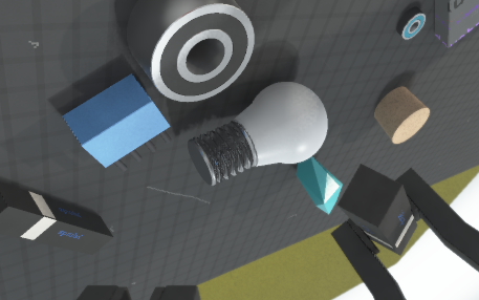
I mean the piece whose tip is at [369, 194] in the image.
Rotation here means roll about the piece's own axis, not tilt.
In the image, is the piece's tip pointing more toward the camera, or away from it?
toward
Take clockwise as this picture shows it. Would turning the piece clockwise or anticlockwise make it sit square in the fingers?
clockwise
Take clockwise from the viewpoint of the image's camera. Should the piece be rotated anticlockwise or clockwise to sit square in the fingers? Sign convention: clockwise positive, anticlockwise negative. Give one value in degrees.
22.0
